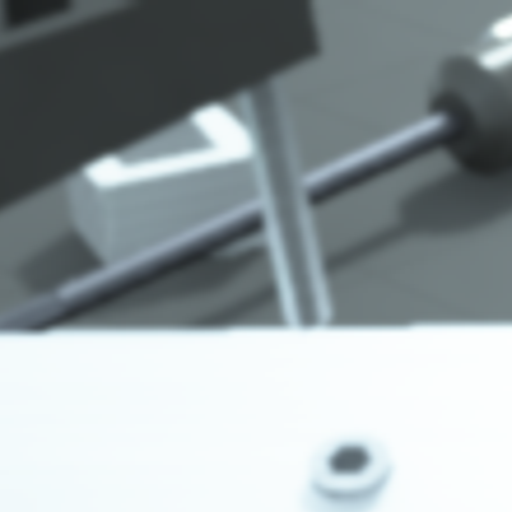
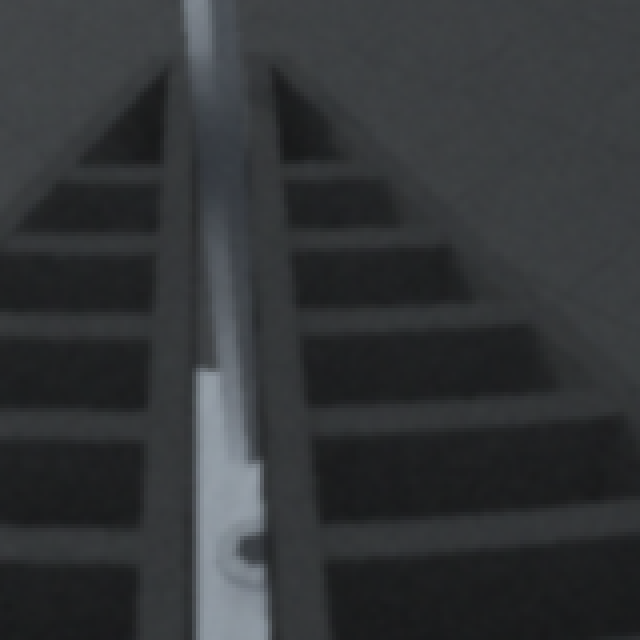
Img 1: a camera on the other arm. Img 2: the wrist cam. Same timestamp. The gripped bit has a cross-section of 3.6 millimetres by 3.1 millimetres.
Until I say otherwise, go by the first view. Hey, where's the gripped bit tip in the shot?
[309, 321]
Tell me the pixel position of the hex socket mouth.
[349, 460]
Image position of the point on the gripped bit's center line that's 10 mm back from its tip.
[286, 212]
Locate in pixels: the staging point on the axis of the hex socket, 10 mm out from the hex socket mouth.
[328, 364]
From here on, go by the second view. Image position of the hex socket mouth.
[257, 549]
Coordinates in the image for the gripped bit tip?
[247, 452]
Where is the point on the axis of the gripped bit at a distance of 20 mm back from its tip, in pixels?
[230, 258]
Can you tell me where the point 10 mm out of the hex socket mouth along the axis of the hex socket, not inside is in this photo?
[257, 476]
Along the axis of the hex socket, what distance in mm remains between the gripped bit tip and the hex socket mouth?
13.8 mm
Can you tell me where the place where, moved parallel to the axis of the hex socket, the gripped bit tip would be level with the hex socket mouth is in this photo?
[248, 555]
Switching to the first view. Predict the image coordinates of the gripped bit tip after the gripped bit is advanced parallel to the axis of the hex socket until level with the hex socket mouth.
[339, 455]
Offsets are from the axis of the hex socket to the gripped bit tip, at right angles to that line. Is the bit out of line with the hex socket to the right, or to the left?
left
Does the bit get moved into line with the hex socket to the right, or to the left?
right
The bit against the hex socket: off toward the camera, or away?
away
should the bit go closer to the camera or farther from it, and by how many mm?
closer to the camera, 0.9 mm
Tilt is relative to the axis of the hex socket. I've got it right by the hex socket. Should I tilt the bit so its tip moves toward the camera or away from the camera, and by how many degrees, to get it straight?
Tip away from the camera, 3°
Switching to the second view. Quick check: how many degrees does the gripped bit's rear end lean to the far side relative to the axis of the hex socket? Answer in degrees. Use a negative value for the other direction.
0
